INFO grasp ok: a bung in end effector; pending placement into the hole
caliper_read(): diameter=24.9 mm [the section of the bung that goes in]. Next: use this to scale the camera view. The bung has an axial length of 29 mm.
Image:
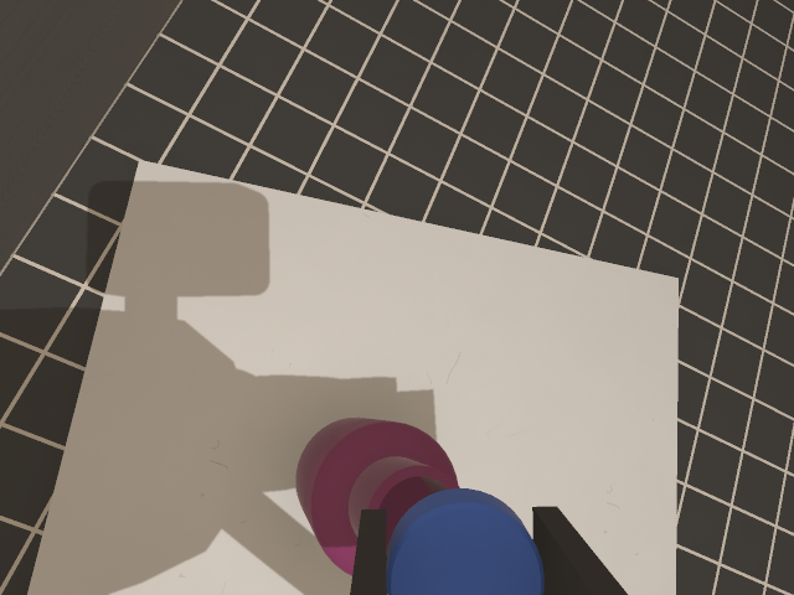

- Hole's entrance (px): (418, 521)
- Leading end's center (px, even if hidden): (451, 527)
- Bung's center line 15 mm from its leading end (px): (458, 554)
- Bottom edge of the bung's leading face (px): (451, 564)
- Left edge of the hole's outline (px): (376, 524)
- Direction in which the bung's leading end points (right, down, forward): [-0.01, 0.00, 1.00]
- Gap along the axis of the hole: 13.9 mm
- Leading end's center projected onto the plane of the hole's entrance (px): (434, 517)
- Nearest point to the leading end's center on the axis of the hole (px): (434, 532)
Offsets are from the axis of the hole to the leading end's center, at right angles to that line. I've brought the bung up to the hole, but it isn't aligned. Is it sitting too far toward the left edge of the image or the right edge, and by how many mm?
The right edge, 4.9 mm
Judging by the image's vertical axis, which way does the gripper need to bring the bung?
Down
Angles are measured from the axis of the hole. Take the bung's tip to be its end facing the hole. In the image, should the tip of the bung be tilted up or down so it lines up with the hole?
down
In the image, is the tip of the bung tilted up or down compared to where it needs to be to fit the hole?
up
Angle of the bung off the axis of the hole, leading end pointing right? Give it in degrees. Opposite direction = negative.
14
